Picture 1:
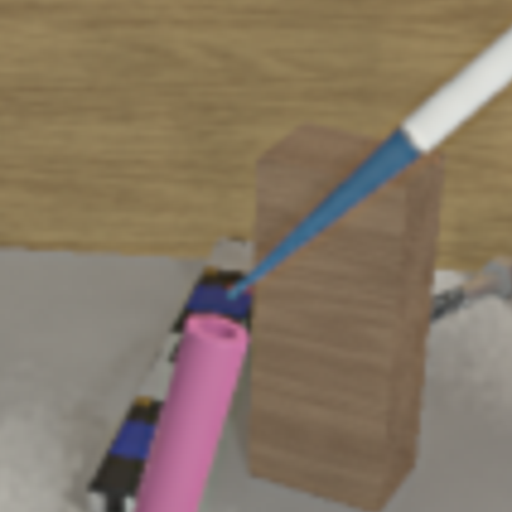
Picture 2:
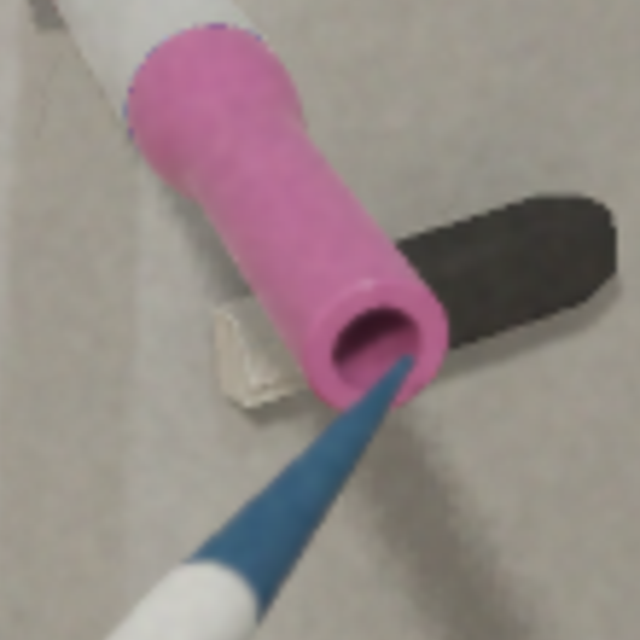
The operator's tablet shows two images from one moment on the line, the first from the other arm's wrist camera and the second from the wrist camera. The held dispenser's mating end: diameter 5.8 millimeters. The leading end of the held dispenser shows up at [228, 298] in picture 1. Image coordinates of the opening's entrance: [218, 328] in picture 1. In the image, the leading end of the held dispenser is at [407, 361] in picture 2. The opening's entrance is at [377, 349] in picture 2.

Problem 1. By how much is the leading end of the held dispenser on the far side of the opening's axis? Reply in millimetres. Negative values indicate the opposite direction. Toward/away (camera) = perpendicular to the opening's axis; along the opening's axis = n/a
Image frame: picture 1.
-1.8
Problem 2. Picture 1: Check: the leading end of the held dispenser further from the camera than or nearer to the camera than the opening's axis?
Nearer
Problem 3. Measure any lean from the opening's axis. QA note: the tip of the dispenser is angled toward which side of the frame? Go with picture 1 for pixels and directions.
Left
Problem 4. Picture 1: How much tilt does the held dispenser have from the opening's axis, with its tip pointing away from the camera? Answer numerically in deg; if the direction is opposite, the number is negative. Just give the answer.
-5.0
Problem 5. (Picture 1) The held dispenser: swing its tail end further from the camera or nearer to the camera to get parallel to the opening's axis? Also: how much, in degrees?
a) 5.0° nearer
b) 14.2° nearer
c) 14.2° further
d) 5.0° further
a
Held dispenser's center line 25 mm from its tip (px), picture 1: [343, 198]
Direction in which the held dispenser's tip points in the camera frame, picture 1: [-0.75, 0.61, 0.27]
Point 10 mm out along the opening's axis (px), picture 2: [417, 406]
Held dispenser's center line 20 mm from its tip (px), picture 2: [318, 474]
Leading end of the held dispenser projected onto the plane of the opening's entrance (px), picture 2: [381, 325]
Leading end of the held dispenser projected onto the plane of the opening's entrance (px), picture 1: [217, 333]
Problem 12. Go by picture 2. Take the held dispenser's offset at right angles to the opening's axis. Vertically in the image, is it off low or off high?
High
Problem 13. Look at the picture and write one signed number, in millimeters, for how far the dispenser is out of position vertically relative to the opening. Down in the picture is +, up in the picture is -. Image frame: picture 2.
-1.8 mm
